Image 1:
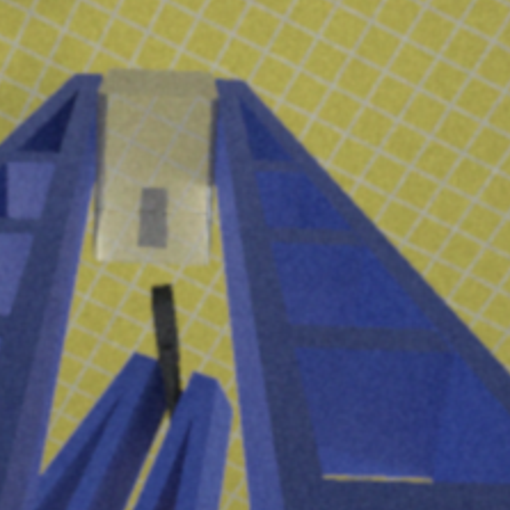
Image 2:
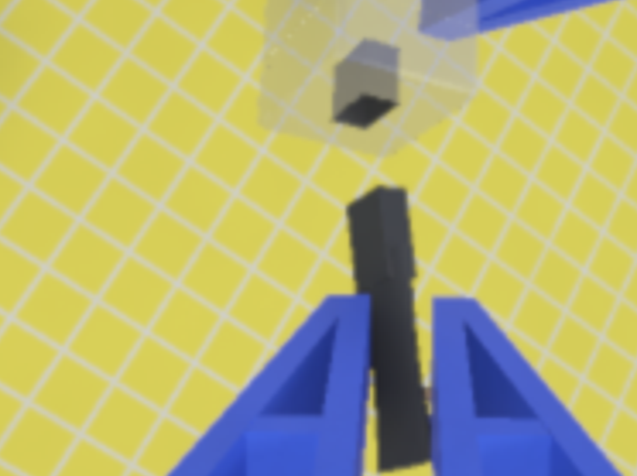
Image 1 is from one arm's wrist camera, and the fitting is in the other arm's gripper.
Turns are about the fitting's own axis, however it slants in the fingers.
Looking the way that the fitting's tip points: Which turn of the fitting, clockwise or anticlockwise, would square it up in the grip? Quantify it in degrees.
31 degrees anticlockwise
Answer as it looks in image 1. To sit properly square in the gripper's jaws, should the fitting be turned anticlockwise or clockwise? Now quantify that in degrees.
31 degrees clockwise
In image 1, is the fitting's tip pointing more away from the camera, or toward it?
Toward
